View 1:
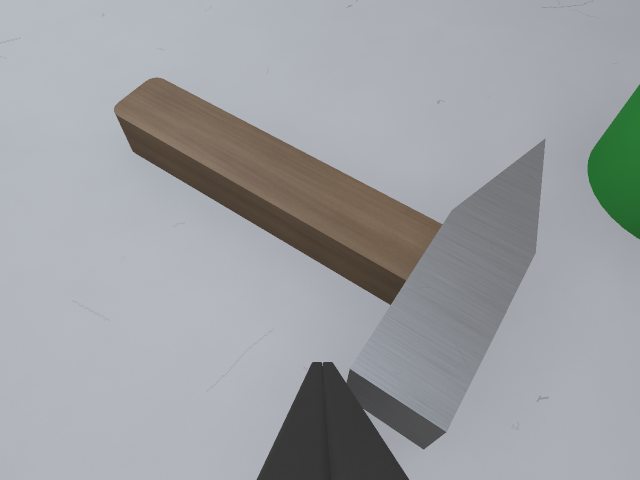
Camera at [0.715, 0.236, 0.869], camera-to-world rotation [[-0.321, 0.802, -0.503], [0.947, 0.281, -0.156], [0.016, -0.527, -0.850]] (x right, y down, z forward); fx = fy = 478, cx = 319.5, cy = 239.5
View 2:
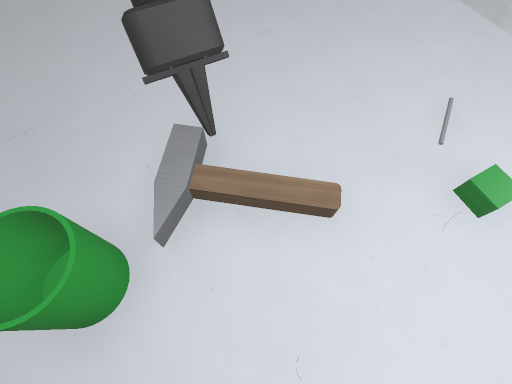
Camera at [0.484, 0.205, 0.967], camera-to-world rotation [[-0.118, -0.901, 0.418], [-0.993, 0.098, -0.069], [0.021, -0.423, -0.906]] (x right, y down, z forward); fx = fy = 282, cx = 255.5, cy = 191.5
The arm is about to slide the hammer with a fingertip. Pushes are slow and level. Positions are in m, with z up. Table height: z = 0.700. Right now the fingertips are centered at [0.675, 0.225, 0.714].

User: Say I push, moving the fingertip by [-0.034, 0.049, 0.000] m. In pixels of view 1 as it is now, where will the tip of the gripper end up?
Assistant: [489, 337]

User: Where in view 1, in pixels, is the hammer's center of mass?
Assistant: [440, 283]

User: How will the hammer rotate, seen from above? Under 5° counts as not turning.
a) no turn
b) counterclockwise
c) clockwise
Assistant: b
